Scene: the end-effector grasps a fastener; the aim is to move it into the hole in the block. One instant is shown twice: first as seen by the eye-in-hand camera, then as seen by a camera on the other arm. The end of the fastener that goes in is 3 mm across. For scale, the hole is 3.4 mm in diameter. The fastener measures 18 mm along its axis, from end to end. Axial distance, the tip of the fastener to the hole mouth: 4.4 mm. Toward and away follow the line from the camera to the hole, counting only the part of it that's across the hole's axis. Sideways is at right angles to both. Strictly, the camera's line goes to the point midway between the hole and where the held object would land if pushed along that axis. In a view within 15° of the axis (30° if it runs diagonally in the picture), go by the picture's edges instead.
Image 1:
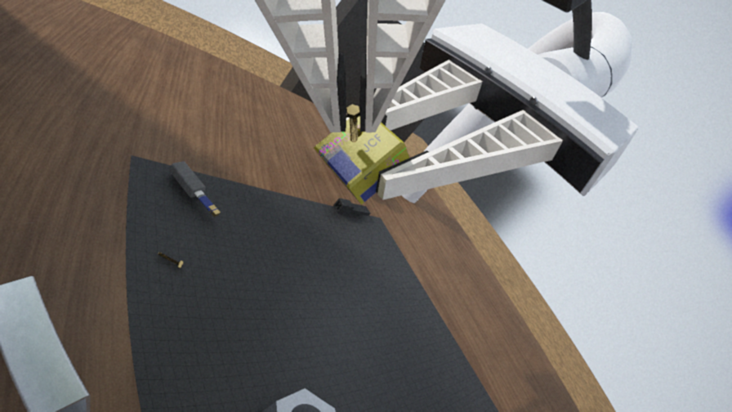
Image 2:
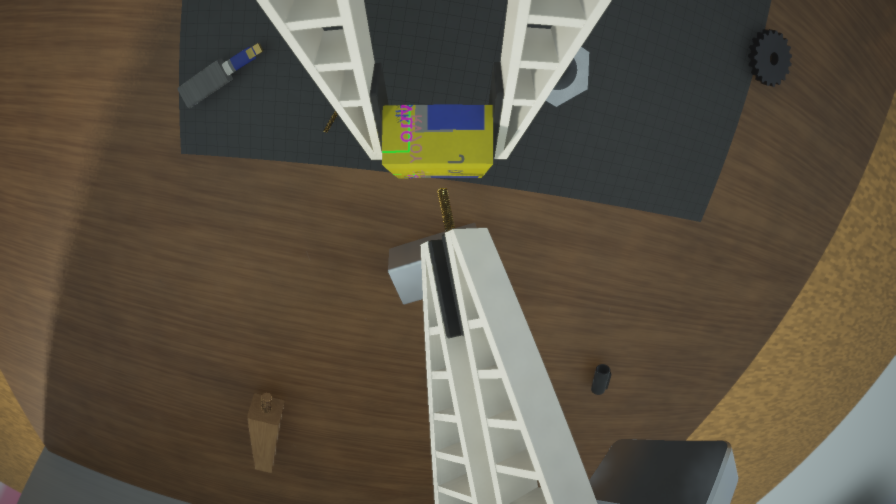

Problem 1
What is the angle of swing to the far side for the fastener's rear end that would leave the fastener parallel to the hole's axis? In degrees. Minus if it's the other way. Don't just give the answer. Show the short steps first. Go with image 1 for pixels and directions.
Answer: Tip at (353, 139)
10 mm back along its center line: (353, 123)
If it were straight, that would be at (345, 124)
The difference has a component of 2.9 px to the near side
At about 2.06 px/mm, that's 2.9 / 2.06 = 1.4 mm
Its rear end leans asin(1.4 / 10) = 8° that way, so its tip points to the far side
Answer: +8
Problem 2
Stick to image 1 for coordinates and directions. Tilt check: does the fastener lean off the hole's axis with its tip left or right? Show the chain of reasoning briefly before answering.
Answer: Tip at (353, 139)
10 mm back along its center line: (353, 123)
If it were straight, that would be at (345, 124)
The difference has a component of 7.4 px right
At about 2.78 px/mm, that's 7.4 / 2.78 = 2.7 mm
Its rear end leans asin(2.7 / 10) = 16° that way, so its tip points left
Answer: left
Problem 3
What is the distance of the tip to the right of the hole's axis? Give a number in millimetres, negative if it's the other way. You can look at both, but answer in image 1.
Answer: -2.4
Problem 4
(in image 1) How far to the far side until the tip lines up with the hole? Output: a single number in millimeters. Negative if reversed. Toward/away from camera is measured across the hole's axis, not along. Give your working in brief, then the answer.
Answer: Image 1: tip at (353, 139), hole at (357, 132)
Image 2: tip at (442, 189), hole at (423, 172)
Let g be the gap along the axis, d the offset away from image 1's camera, and s the offset to the right in image 1
s ≈ -2.4 mm
In image 1 it looks -1.5 mm out along the axis: 0.64 g + 0.77 d + 0.01 s = -1.5
In image 2 it looks 4.7 mm out along the axis: 0.99 g - 0.02 d - 0.11 s = 4.7
Solving: g = 4.4 mm, d = -5.5 mm
Answer: +5.5
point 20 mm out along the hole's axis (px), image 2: (423, 246)
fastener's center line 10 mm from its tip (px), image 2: (449, 224)
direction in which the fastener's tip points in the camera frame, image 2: [-0.20, -0.97, 0.15]
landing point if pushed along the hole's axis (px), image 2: (442, 173)
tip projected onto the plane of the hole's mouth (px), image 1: (357, 145)
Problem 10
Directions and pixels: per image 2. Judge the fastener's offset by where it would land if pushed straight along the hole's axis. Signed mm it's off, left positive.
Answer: -5.0 mm
